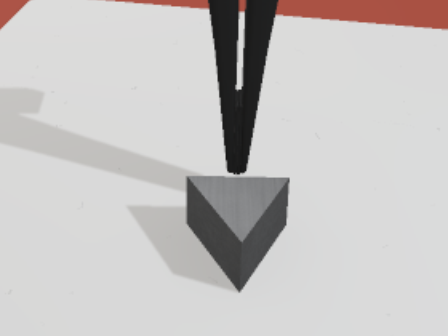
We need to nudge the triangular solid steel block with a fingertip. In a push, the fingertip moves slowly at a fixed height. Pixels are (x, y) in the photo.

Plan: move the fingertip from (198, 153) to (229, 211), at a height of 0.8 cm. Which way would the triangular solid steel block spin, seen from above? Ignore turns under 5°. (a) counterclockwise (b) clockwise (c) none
c
